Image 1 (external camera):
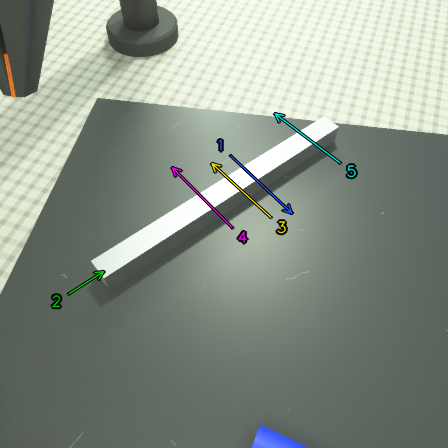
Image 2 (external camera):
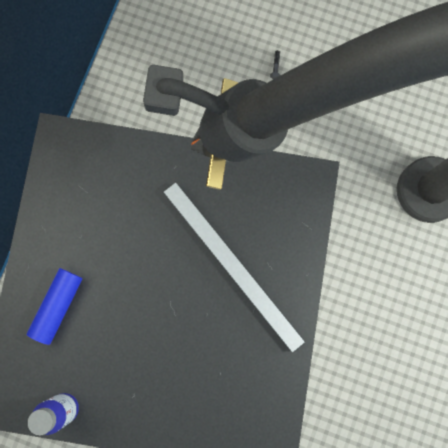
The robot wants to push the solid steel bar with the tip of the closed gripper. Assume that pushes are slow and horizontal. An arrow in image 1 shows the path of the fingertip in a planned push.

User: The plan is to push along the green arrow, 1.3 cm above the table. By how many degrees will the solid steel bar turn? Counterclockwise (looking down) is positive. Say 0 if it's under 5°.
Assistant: 0
